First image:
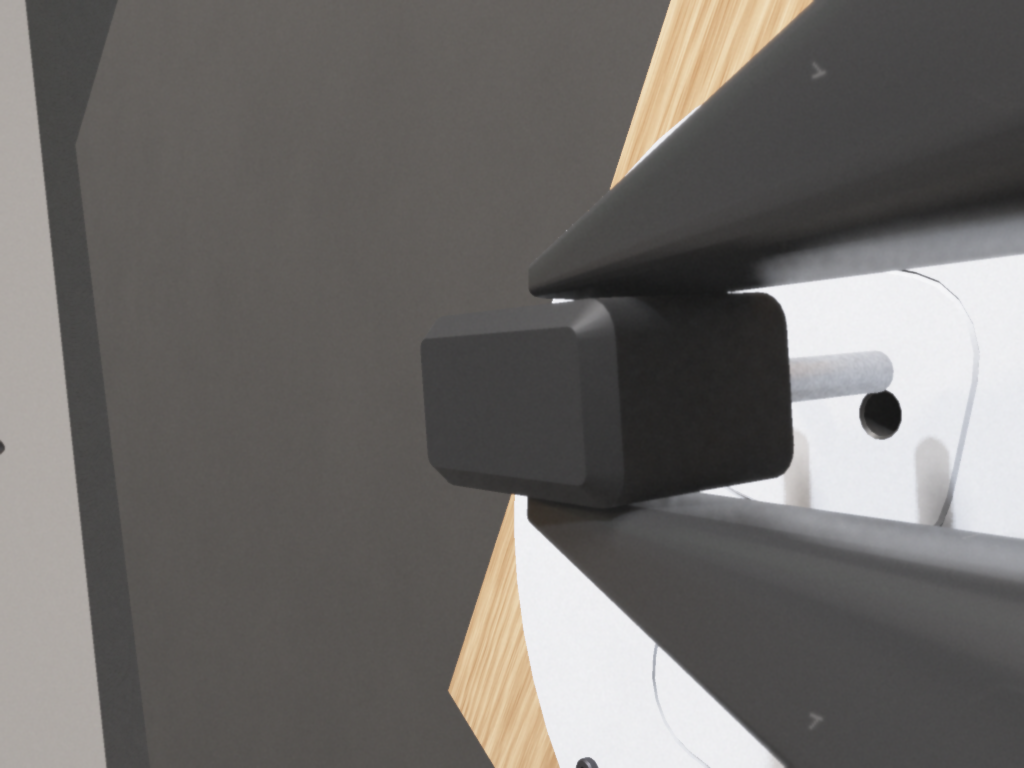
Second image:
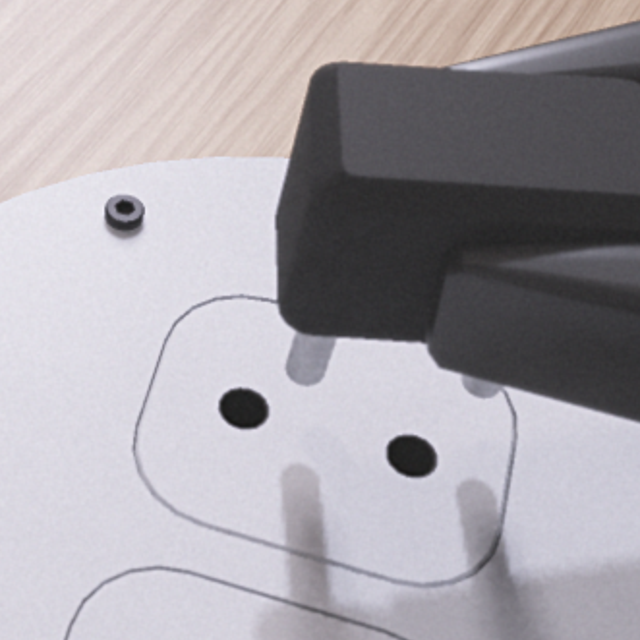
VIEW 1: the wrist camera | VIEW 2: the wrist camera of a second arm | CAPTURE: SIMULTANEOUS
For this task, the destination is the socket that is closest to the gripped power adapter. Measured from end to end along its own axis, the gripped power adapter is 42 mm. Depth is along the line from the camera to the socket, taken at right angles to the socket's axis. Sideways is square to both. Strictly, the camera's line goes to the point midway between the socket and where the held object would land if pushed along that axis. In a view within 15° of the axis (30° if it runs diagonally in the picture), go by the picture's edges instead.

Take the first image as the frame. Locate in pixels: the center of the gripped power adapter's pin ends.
(808, 372)
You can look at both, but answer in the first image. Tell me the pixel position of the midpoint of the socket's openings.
(815, 393)
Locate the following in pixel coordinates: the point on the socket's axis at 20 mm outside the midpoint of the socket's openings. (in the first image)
(692, 397)
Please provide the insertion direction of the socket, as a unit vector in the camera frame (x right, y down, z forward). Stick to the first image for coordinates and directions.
[0.84, -0.01, 0.55]
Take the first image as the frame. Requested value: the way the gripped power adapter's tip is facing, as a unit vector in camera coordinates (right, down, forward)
[0.84, -0.08, 0.53]
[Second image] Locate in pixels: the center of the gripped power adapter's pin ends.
(392, 377)
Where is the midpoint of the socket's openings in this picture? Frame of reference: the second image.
(327, 432)
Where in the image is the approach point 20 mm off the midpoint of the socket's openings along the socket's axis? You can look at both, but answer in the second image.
(365, 323)
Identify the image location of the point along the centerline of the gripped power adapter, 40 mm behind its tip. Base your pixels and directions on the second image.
(491, 138)
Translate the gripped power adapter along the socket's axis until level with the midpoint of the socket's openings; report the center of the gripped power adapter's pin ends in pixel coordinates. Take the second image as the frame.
(376, 417)
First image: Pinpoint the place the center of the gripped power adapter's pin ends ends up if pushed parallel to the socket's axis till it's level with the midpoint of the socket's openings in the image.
(854, 371)
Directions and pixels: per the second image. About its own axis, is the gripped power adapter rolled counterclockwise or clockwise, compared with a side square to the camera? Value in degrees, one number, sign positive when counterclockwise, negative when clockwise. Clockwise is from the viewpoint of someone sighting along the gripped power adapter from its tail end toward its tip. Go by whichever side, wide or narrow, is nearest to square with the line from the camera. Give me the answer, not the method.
22
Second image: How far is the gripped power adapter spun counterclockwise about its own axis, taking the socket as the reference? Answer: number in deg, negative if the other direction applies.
14
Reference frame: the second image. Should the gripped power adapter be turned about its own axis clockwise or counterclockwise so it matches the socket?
Clockwise
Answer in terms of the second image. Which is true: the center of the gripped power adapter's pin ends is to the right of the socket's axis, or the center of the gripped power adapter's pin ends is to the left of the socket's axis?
Right
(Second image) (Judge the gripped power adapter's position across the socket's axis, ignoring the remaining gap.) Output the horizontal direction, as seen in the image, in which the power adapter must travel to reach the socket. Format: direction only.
left
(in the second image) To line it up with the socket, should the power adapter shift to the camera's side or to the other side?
the camera's side
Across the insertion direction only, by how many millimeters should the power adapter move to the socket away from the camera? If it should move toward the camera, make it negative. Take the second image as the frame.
-4 mm
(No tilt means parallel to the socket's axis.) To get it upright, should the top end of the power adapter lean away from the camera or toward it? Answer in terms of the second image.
away
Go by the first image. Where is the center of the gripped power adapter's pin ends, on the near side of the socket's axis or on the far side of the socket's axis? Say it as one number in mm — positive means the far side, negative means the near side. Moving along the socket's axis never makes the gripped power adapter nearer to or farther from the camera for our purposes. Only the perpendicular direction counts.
-6
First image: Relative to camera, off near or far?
Near
